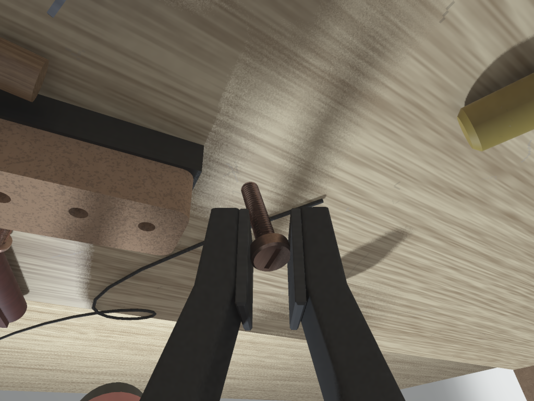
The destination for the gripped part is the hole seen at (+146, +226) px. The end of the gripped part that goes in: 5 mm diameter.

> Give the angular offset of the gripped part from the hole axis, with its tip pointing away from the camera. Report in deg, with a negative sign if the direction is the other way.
+14
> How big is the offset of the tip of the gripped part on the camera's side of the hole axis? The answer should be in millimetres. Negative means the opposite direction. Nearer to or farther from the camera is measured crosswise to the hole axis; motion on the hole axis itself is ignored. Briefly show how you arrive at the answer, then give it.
Tip at [249, 188], hole at [146, 226]
Gap along the axis ≈ 1.8 mm
Pushed straight in, it lands at [249, 183]
Its miss has a component of 51.9 px nearer to the camera
Scale that way ≈ 1.96 px/mm
Offset = 51.9 / 1.96 = 26.5 mm
Answer: +26.5
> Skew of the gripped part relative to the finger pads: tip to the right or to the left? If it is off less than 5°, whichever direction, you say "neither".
left
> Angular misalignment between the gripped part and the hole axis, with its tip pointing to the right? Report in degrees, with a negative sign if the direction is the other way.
-7
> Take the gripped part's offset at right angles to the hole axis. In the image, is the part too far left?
No
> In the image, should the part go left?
Yes
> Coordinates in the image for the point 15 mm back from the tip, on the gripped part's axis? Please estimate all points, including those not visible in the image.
[261, 224]
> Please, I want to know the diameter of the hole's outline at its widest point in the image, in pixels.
18
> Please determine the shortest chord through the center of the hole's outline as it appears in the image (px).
9
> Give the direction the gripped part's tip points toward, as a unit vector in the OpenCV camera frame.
[-0.23, -0.63, 0.74]
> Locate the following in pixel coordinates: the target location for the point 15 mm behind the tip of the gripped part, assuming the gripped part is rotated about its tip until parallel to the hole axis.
[250, 233]
